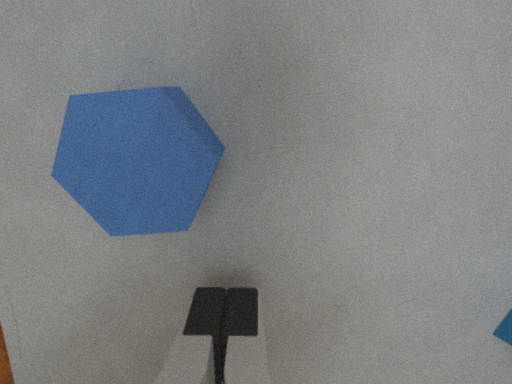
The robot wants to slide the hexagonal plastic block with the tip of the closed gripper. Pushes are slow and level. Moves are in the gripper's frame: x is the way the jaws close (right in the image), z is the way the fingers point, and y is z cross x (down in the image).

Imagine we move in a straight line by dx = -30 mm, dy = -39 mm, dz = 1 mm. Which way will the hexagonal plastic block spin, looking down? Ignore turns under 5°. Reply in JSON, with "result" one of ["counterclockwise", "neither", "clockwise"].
{"result": "clockwise"}
